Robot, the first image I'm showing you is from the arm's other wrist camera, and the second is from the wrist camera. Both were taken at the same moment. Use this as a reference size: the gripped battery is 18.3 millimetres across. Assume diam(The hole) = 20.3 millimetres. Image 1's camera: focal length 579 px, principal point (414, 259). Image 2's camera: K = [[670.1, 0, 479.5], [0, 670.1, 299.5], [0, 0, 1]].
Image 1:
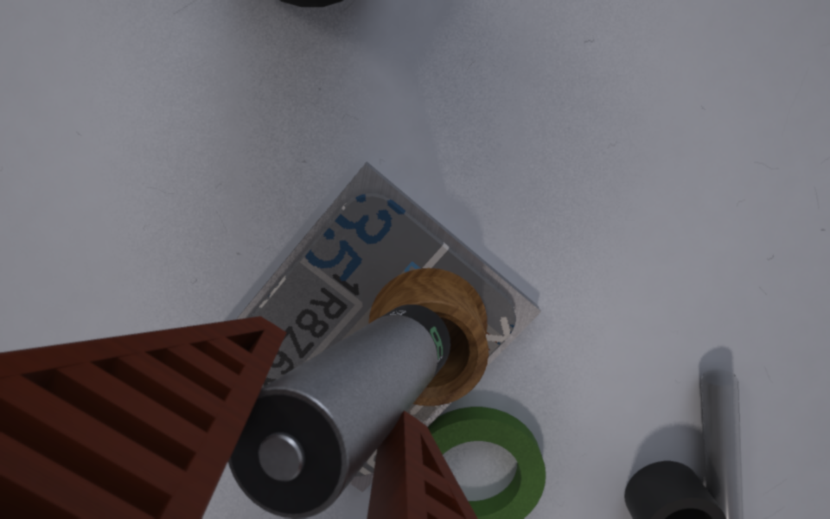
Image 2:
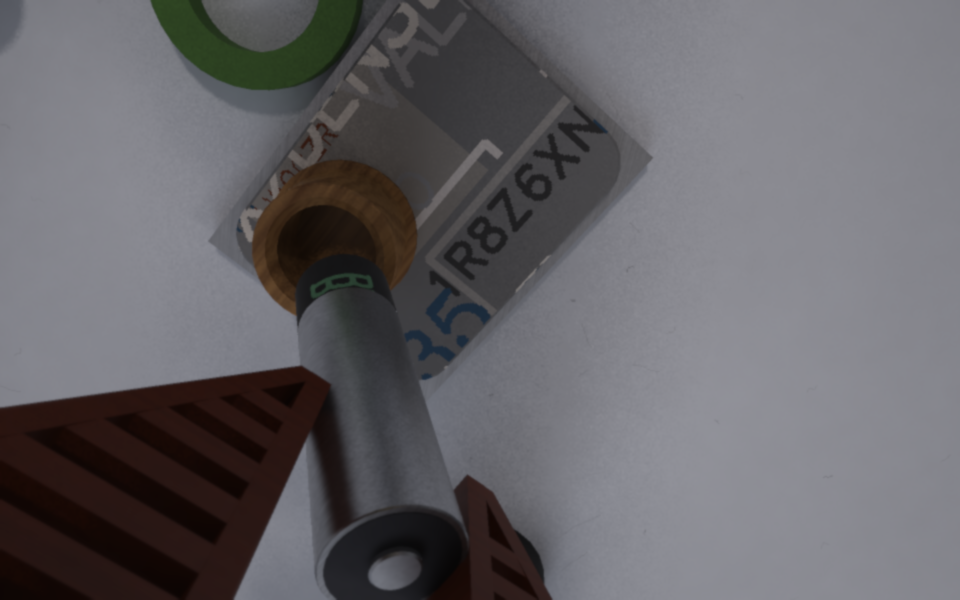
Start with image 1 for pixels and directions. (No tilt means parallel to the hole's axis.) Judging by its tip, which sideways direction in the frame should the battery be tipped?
Left
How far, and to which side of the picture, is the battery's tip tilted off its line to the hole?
15° to the right
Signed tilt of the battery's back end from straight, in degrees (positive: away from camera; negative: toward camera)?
-13°
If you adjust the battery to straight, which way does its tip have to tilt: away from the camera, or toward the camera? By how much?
Toward the camera, 13 degrees
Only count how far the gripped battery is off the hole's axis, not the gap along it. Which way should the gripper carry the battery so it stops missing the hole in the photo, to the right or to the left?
It should carry it to the right.
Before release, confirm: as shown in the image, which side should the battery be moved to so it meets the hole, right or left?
Right
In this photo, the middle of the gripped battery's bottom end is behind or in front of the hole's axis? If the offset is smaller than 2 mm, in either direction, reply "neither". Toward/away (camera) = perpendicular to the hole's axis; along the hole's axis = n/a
in front
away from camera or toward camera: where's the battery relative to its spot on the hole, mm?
toward camera, 6.6 mm
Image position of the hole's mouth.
(430, 355)
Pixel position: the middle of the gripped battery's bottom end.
(413, 341)
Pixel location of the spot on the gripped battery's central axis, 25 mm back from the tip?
(380, 370)
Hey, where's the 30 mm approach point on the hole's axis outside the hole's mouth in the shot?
(435, 423)
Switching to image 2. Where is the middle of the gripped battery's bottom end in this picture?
(342, 294)
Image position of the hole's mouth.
(324, 256)
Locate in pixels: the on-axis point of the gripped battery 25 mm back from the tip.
(356, 367)
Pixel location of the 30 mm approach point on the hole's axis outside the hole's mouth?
(281, 306)
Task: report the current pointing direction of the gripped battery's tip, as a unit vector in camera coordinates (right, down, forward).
[-0.26, -0.49, 0.83]
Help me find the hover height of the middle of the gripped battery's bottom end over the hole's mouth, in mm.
5.1
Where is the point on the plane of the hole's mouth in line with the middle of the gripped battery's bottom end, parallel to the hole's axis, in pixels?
(347, 286)
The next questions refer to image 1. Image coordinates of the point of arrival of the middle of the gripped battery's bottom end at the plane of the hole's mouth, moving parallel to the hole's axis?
(413, 332)
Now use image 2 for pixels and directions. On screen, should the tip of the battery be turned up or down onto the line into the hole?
down
